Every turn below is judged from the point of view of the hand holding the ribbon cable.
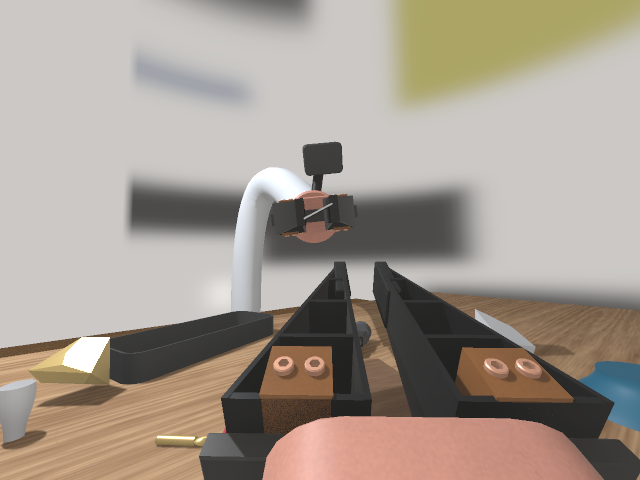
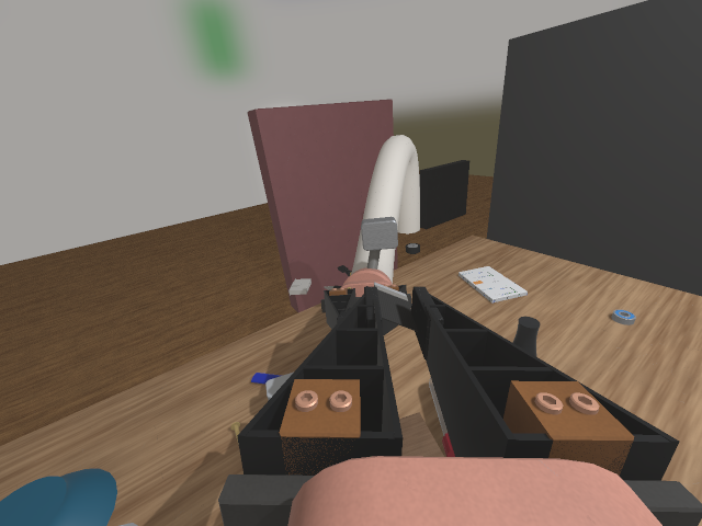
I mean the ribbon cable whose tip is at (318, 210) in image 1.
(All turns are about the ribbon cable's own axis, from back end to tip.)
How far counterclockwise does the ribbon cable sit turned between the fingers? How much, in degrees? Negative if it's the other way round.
-22.3
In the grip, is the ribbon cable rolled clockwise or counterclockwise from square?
clockwise
